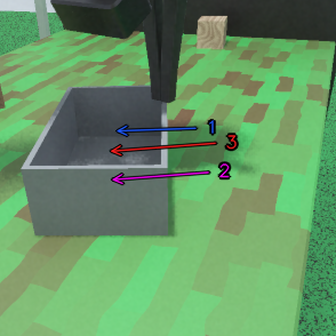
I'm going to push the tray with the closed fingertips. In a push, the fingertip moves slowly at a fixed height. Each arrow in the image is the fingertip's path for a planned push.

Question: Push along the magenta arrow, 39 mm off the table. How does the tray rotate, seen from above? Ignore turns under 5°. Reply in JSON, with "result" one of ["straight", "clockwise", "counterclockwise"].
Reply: {"result": "clockwise"}

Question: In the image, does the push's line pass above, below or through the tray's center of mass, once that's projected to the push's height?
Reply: Below it

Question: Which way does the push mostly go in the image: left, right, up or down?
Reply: left

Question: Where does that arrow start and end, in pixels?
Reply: From [208, 172] to [113, 179]
